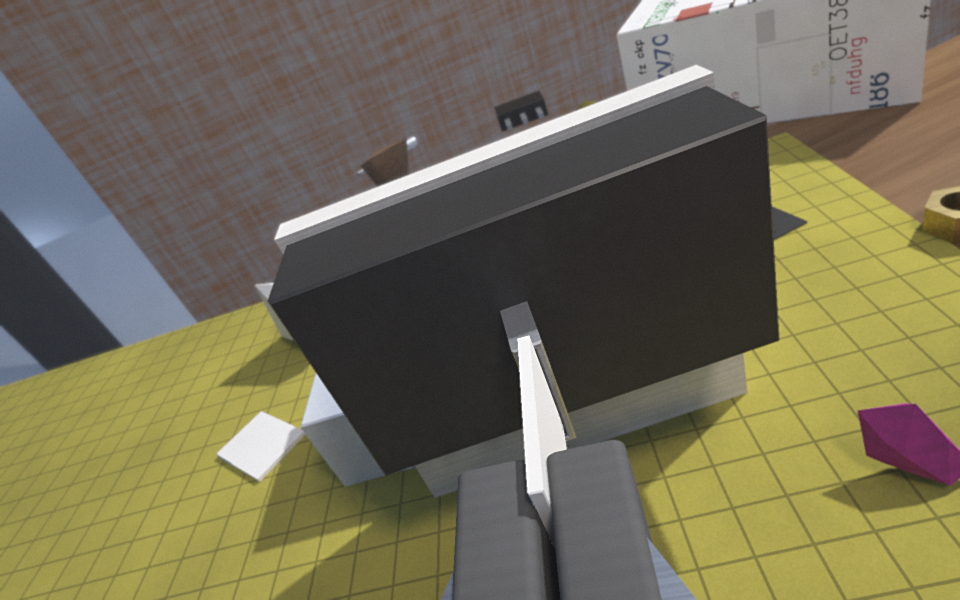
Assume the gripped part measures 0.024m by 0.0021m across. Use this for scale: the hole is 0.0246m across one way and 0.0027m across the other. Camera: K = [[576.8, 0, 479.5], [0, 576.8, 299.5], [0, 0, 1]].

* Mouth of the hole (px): (546, 398)
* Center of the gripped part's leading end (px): (541, 384)
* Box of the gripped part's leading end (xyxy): [517, 334, 563, 428]
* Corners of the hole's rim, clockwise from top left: (521, 355), (535, 350), (568, 436), (555, 440)
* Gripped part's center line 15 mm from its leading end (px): (548, 448)
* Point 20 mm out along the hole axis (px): (572, 478)
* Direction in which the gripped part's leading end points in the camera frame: [0.01, -0.57, 0.82]
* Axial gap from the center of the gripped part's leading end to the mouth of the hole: 0.4 cm
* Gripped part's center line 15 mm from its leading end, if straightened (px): (561, 444)
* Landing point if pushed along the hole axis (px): (537, 372)
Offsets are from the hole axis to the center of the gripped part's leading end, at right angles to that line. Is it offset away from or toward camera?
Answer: Toward
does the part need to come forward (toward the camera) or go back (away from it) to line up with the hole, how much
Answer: back, 7 mm
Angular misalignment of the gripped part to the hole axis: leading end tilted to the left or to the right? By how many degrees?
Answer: Right, 8 deg
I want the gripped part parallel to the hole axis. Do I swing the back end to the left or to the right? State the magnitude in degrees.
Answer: Right, 8 deg
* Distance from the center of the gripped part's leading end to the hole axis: 0.7 cm
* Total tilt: 8 deg
